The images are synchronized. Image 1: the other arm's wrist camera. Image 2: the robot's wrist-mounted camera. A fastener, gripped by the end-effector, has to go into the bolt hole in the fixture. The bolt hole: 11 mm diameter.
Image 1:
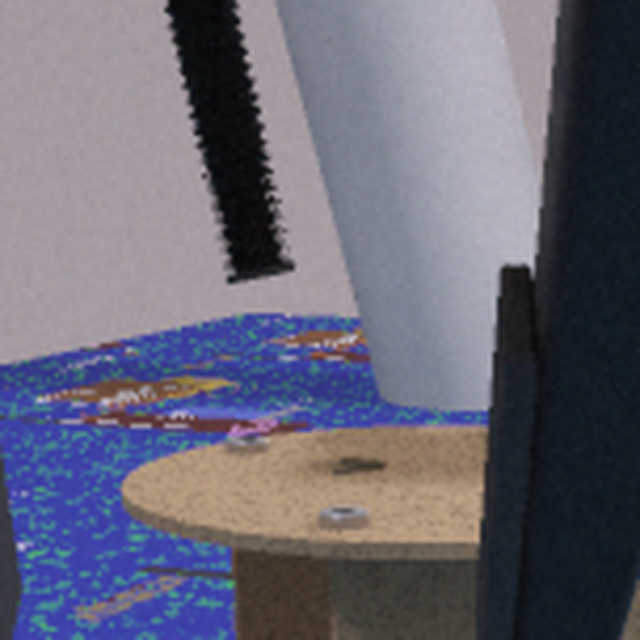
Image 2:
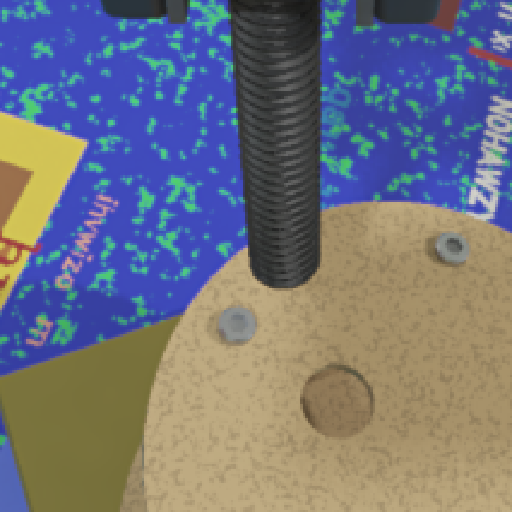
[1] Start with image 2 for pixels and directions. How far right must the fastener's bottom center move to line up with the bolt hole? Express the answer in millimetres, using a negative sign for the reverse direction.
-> +15.1
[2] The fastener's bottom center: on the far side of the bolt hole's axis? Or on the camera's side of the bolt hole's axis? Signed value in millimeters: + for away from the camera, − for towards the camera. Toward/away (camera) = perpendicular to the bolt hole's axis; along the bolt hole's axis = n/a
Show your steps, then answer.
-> Image 2: bottom at [284, 259], bolt hole at [337, 400]
Image 1: bottom at [261, 277], bolt hole at [346, 466]
Let g be the gap along the axis, d the offset away from image 2's camera, and s the offset to the right in image 2
s ≈ -15.1 mm
In image 2 it looks 11.7 mm out along the axis: 0.42 g + 0.9 d + 0.09 s = 11.7
In image 1 it looks 25.2 mm out along the axis: 0.98 g + 0.15 d - 0.1 s = 25.2
Solving: g = 23.6 mm, d = 3.5 mm
So: +3.5
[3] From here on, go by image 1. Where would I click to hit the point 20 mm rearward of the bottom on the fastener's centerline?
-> [227, 126]
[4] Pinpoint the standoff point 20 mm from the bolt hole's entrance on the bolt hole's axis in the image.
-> [342, 312]
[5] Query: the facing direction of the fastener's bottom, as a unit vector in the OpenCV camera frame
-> [0.20, 0.97, 0.14]
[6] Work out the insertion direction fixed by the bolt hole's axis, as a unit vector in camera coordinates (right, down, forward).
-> [0.00, 0.97, 0.23]
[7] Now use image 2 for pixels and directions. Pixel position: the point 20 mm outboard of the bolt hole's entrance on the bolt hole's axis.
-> [370, 343]
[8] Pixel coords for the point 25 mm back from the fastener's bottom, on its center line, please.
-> [280, 146]
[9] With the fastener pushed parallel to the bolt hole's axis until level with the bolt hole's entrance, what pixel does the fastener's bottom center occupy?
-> [255, 334]
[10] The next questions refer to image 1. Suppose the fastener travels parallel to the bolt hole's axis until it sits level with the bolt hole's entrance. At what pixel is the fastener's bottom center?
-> [267, 452]
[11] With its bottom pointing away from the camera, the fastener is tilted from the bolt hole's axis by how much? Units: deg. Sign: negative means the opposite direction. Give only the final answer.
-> -6
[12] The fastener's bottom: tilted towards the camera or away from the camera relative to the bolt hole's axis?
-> towards
